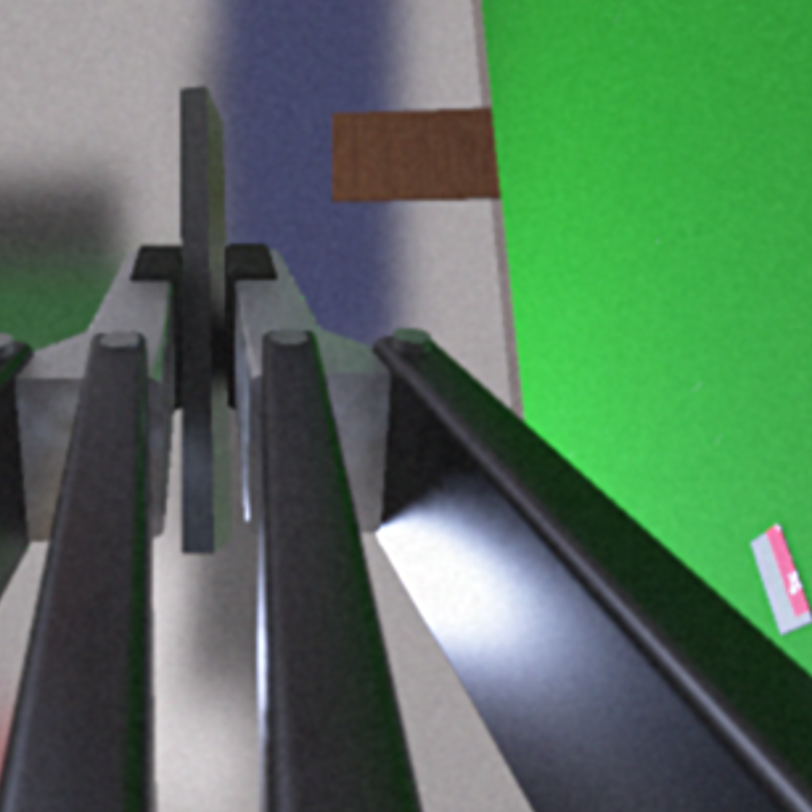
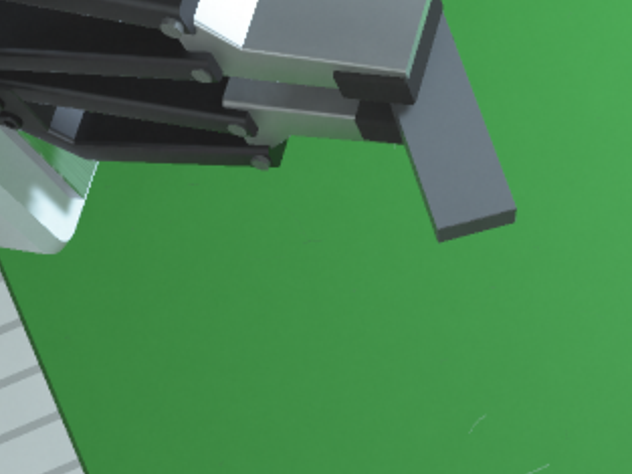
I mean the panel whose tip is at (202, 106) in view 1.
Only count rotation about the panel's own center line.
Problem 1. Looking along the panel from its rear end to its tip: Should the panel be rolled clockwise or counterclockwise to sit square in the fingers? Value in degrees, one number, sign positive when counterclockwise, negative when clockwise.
-12
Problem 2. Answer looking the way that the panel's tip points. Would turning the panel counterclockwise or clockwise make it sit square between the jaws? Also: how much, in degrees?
clockwise, 12°
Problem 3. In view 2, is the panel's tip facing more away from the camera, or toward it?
toward
